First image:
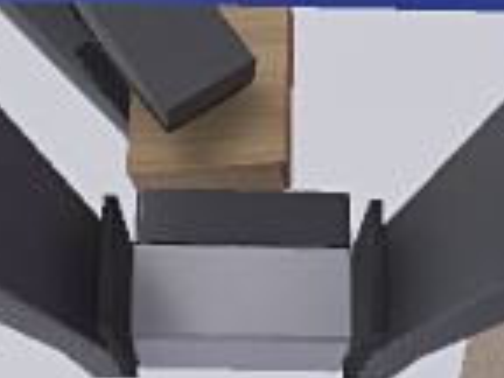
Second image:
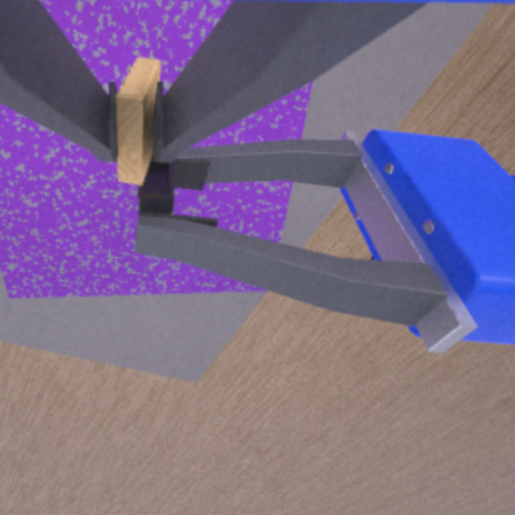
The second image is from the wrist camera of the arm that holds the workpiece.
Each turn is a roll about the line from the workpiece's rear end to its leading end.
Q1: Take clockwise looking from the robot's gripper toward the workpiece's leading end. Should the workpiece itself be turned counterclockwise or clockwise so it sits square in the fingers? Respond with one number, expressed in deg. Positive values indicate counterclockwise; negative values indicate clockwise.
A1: 14.1

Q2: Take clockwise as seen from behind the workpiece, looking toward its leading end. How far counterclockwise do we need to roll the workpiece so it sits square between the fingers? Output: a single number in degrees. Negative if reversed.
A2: 14.1
